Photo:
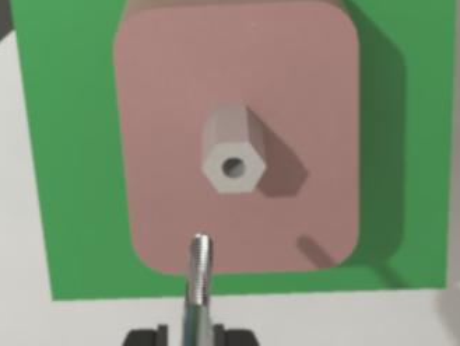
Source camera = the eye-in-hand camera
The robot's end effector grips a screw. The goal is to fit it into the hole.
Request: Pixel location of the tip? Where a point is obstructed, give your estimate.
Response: [202, 243]
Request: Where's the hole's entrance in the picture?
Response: [233, 167]
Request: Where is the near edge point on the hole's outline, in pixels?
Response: [233, 157]
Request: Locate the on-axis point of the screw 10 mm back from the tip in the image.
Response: [197, 305]
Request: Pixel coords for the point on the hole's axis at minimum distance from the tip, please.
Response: [236, 223]
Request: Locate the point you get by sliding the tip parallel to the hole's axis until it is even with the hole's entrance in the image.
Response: [203, 186]
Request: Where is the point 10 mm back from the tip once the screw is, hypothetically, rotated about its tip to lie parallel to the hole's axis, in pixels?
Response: [200, 305]
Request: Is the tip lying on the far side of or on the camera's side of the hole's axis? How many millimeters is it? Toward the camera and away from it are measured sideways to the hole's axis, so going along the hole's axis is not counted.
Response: 3.0 mm to the far side
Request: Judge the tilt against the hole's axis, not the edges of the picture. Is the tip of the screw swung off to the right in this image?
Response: Yes.
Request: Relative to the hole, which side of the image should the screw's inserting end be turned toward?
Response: Left
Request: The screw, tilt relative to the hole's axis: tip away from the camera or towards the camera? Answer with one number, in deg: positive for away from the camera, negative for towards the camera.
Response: 0
